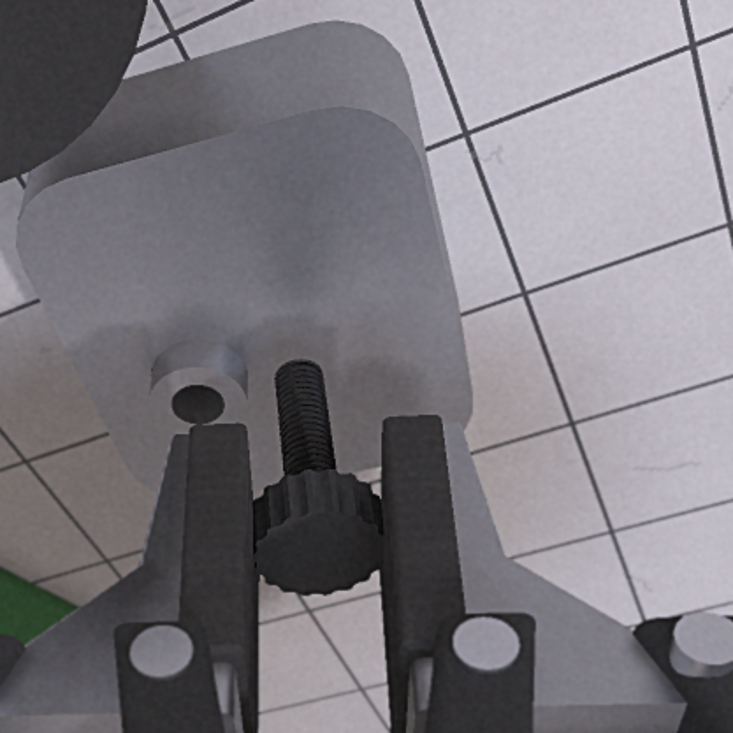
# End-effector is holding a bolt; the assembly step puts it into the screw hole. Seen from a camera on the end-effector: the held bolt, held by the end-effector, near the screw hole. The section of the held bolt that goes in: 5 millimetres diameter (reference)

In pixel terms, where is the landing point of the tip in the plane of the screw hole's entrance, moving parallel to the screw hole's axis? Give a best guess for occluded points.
(298, 360)
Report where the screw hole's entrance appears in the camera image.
(197, 404)
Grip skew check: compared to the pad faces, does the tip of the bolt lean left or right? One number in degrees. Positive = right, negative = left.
-3.7
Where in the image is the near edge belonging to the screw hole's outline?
(197, 384)
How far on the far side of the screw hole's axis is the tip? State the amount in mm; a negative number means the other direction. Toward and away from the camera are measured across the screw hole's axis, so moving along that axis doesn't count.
-6
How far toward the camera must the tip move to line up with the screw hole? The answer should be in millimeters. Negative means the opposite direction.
-6
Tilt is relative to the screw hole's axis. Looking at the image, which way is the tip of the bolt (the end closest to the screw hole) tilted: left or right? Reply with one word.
left
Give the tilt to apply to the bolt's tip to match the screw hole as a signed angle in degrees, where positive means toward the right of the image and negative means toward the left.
+3.9°
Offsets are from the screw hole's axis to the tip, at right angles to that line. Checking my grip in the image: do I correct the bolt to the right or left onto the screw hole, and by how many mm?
Left, 10 mm
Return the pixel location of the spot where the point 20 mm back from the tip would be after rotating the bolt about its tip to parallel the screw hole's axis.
(302, 526)
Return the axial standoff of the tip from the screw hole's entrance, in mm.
2 mm
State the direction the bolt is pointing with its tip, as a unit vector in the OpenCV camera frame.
[-0.02, -0.78, 0.63]
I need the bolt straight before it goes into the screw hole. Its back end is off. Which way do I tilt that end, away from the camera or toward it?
Toward the camera.
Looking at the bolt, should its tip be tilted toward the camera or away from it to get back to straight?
away
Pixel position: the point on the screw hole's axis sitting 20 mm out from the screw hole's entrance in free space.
(190, 549)
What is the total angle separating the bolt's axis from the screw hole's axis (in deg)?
4.3°
